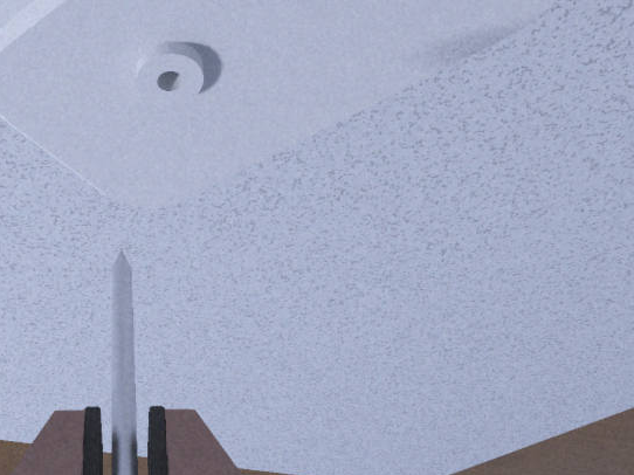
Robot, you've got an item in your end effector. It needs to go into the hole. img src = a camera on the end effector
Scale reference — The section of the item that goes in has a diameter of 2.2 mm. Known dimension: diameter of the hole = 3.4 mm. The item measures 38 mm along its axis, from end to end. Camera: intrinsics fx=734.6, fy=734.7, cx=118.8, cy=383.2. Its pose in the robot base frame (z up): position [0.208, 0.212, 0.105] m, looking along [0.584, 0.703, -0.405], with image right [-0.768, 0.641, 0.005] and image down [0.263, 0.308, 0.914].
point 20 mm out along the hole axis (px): (175, 202)
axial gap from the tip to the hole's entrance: 30.0 mm
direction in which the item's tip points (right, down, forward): [-0.01, -0.73, 0.69]
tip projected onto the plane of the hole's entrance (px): (120, 56)
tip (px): (121, 251)
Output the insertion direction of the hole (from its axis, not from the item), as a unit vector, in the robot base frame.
[0.00, 0.00, -1.00]
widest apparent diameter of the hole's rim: 26 px
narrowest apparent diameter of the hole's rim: 20 px
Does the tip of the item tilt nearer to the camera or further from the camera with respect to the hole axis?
further
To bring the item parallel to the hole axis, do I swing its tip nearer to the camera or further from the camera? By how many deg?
nearer, 19°
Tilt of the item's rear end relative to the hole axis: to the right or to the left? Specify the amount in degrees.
right, 1°
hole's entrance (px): (169, 81)
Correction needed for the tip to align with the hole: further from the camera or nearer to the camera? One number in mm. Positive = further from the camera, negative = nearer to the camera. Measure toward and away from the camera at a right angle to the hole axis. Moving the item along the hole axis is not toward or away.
4.5
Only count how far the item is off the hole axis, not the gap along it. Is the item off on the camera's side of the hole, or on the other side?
the camera's side
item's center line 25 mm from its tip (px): (124, 421)
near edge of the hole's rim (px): (169, 71)
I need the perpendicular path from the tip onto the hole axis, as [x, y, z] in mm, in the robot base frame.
[-2.5, 7.5, 0.0]
